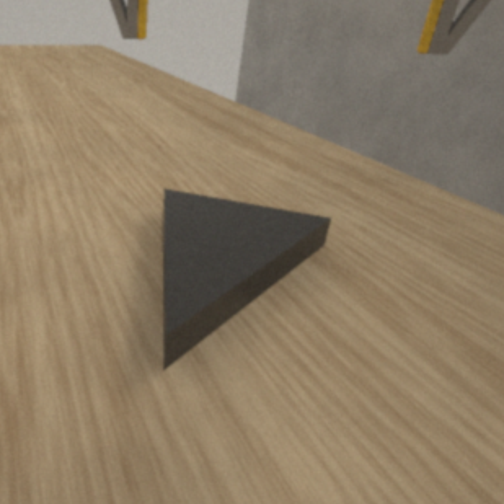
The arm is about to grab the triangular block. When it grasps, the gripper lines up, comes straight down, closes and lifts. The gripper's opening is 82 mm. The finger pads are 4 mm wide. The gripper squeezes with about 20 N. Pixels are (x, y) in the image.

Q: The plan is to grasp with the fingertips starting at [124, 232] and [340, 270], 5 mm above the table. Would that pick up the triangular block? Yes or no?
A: Yes
